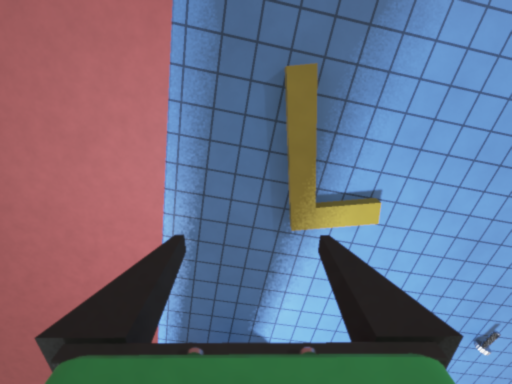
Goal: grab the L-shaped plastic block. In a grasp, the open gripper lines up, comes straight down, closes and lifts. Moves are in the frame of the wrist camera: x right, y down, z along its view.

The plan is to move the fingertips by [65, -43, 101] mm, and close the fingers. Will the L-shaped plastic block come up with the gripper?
Yes.

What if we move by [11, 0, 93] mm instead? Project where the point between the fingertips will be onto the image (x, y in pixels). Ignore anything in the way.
[264, 222]

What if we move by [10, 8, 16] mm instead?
[266, 249]

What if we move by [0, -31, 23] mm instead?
[252, 191]

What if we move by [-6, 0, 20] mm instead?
[244, 236]

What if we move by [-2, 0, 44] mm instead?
[250, 230]

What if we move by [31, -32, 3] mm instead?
[302, 190]

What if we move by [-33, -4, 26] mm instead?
[207, 229]
